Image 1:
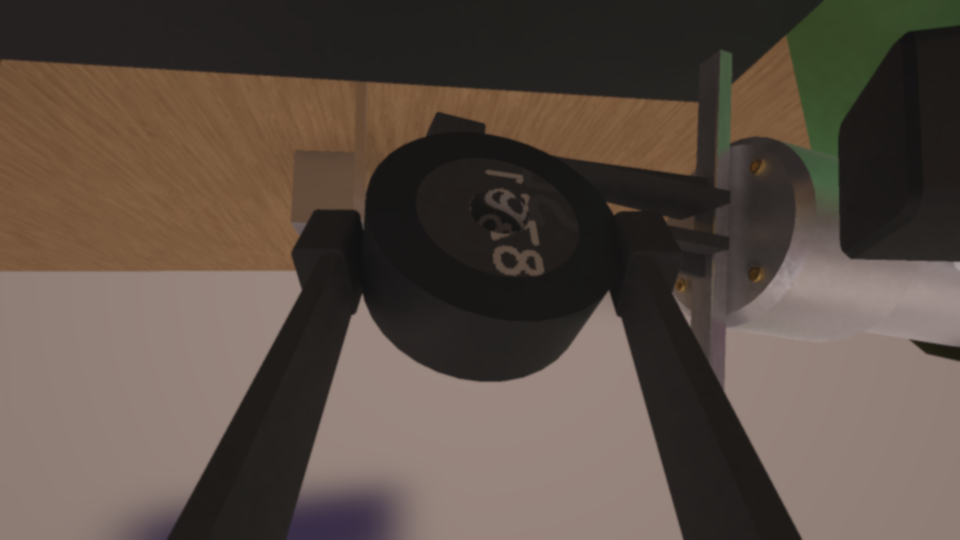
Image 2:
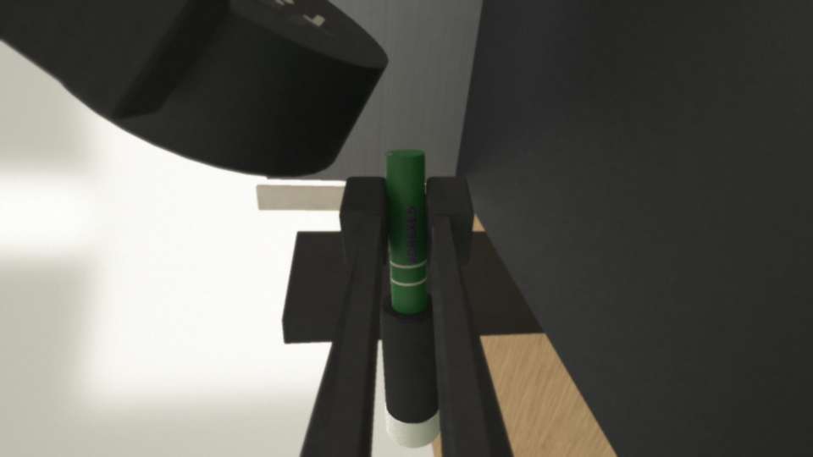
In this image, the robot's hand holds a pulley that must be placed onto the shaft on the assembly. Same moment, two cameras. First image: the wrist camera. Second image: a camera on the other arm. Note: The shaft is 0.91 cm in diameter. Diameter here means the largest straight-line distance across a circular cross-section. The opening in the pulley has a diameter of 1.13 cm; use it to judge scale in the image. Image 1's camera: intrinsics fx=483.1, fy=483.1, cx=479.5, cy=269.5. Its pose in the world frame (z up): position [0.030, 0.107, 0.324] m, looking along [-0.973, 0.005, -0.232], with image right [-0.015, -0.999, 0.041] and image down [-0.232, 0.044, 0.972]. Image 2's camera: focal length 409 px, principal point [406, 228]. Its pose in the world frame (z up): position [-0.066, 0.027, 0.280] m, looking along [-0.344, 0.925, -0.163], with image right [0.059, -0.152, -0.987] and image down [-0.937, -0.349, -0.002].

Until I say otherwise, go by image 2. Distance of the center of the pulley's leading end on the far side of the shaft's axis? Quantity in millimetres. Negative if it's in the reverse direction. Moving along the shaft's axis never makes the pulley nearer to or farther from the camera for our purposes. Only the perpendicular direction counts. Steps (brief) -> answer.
Image 2: leading end at [215, 95], shaft at [404, 153]
Image 1: leading end at [474, 281], shaft at [433, 152]
Let g be the gap along the axis, d the offset away from image 2's camera, and s the offset to the right in image 2
s ≈ -35.8 mm
In image 2 it looks 11.3 mm out along the axis: 0.98 g + 0.18 d + 0.04 s = 11.3
In image 1 it looks 1.1 mm across the axis (right is positive): -0.98 d + 0.17 s = 1.1
Solving: g = 14.3 mm, d = -7.3 mm
=> -7.3
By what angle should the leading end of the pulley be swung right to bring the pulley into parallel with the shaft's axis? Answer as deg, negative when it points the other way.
30
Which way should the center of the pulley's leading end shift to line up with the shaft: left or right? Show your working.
Leading end at [215, 95], shaft at [404, 153]
Gap along the axis ≈ 14.1 mm
Pushed straight on, it lands at [229, 172]
Its miss has a component of 175.0 px left
Scale that way ≈ 4.89 px/mm
Offset = 175.0 / 4.89 = 35.8 mm
=> right
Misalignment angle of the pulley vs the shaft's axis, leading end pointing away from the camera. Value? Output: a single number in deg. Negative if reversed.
19
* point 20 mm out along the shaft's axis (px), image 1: [423, 116]
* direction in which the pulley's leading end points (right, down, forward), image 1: [-0.22, 0.63, 0.74]
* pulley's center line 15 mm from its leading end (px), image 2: [242, 15]
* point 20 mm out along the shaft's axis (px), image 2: [401, 56]
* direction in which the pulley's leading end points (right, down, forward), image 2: [-0.52, 0.72, 0.46]
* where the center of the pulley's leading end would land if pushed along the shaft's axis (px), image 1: [476, 288]
